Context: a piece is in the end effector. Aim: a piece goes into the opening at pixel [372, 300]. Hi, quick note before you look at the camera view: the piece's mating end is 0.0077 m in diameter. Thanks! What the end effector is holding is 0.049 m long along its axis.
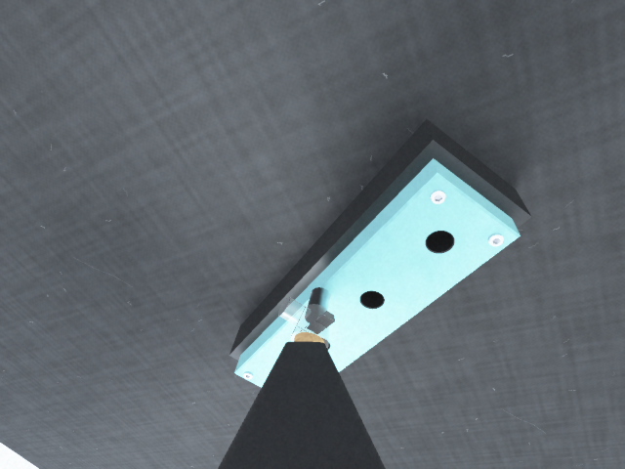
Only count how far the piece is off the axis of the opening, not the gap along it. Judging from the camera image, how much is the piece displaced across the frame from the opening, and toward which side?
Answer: 20 mm toward the left
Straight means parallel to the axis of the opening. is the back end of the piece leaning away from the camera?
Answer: yes
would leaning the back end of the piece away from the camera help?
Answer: no
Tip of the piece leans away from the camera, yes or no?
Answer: No
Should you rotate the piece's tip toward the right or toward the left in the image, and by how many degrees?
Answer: Toward the left, 3°
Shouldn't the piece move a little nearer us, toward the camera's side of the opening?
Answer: No
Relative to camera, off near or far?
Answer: Near
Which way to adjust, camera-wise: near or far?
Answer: Far.
